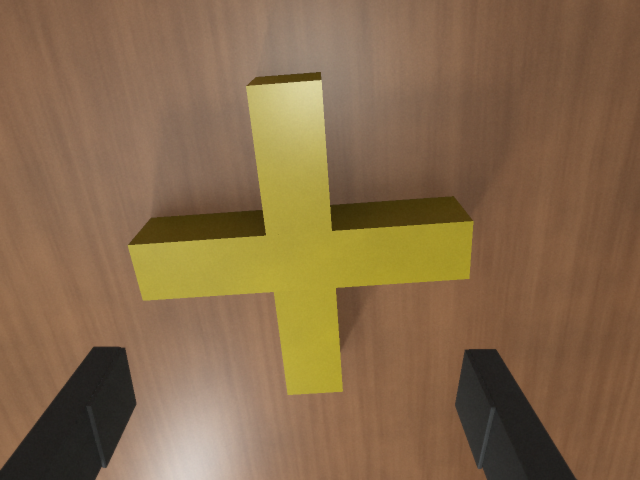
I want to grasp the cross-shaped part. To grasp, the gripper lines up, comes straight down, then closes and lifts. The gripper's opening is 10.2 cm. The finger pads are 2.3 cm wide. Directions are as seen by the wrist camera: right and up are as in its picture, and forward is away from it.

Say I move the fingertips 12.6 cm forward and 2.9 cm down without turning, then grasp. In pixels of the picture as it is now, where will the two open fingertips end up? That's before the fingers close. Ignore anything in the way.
(218, 362) and (394, 363)

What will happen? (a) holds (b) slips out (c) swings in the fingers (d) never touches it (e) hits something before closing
a

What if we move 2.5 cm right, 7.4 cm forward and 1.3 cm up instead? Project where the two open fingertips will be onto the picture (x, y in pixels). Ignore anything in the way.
(248, 302) and (465, 304)
